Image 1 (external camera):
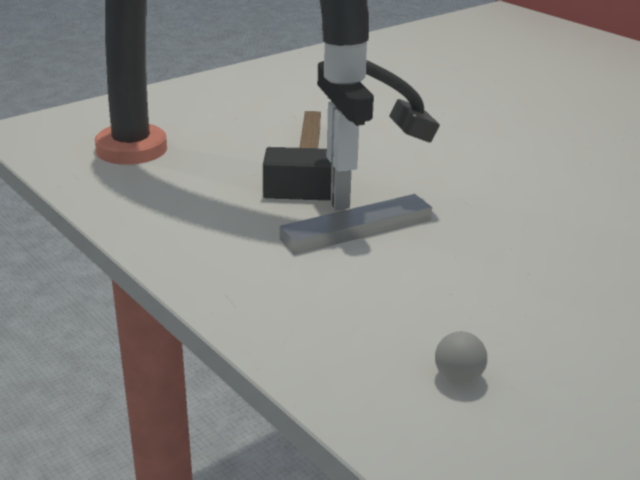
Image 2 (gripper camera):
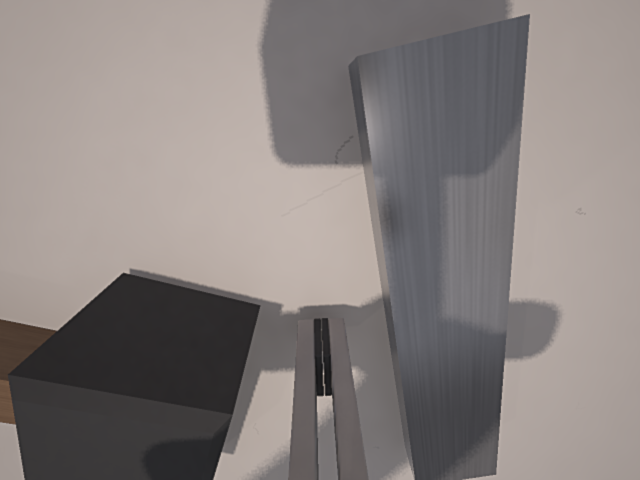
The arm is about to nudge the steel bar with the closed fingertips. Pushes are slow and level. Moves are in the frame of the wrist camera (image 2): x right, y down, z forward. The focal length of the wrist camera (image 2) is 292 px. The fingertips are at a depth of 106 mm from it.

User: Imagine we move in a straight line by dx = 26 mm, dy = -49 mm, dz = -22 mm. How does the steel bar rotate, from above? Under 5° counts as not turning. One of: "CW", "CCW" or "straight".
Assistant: CW
